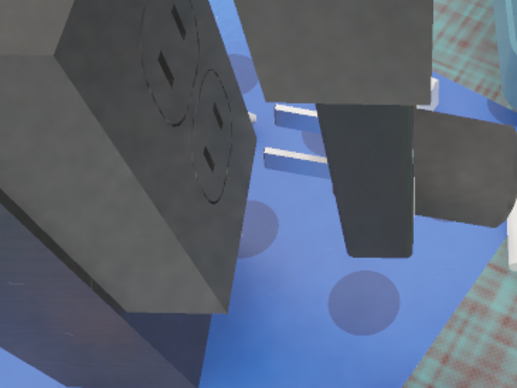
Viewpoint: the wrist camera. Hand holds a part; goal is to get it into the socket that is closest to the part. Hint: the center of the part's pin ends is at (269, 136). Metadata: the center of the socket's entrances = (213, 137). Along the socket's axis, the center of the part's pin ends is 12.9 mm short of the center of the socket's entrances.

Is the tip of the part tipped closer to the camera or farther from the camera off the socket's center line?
closer
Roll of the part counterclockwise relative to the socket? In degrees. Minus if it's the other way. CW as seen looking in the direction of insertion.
+1
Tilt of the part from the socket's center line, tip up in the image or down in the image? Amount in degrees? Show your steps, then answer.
Tip at (269, 136)
50 mm back along its center line: (475, 172)
If it were straight, that would be at (481, 140)
The difference has a component of 32.9 px down in the image
At about 4.24 px/mm, that's 32.9 / 4.24 = 7.8 mm
Its back end leans asin(7.8 / 50) = 9° that way, so its tip points up in the image
Answer: up, 9 degrees
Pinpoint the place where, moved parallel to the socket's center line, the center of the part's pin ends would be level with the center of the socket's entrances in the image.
(214, 135)
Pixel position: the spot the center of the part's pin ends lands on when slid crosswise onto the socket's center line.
(268, 138)
